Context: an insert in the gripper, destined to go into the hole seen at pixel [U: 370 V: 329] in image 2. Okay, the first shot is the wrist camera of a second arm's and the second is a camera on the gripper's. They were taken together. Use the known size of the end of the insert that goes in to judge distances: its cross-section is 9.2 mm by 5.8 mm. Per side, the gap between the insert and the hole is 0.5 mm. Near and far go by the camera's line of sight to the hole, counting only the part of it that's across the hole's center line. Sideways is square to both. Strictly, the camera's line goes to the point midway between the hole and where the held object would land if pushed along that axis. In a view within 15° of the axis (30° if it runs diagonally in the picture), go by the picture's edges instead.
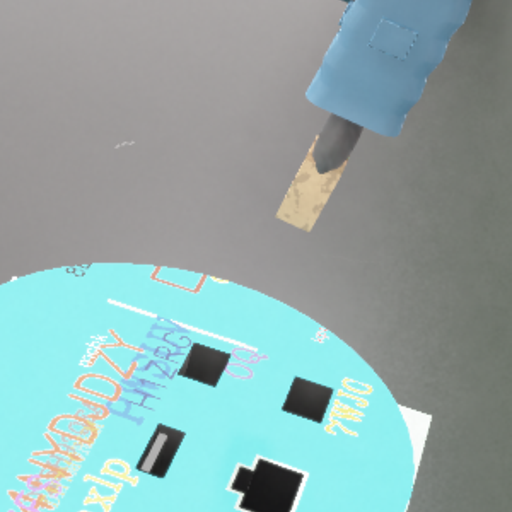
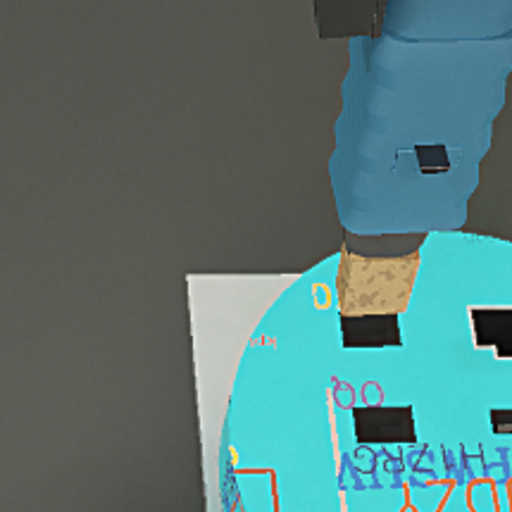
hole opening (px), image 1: (307, 399)
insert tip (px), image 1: (297, 212)
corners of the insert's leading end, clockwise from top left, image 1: (287, 193), (319, 208), (308, 232), (275, 217)
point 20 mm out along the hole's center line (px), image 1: (345, 302)
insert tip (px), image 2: (369, 299)
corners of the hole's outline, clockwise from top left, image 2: (338, 312), (396, 311), (402, 346), (343, 347)
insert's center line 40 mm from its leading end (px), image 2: (431, 47)
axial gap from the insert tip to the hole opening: 27.7 mm
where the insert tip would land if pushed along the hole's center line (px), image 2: (329, 392)
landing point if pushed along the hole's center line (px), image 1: (252, 349)
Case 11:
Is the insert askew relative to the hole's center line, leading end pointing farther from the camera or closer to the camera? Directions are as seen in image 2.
closer
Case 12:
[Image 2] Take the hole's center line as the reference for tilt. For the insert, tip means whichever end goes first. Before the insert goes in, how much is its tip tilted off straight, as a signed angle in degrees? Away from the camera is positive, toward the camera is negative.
-7°
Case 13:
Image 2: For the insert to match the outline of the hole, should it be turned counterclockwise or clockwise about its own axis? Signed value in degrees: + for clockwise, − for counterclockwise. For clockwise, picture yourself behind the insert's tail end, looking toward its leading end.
0
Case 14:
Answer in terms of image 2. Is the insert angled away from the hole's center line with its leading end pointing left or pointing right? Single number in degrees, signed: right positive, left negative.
7
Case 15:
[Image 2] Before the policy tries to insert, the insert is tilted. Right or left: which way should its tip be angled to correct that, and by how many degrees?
Left, 7 degrees
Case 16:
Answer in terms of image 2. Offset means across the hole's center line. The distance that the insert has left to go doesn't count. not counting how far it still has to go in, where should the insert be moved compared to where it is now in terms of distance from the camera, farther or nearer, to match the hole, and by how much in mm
farther, 14.3 mm
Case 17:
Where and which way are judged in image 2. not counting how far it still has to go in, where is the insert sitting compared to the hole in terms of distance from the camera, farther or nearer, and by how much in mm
nearer, 14.3 mm
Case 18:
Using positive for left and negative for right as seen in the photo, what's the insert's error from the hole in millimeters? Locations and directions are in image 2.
+2.0 mm
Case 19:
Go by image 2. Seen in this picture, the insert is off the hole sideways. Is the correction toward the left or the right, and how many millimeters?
Toward the right, 2.0 mm
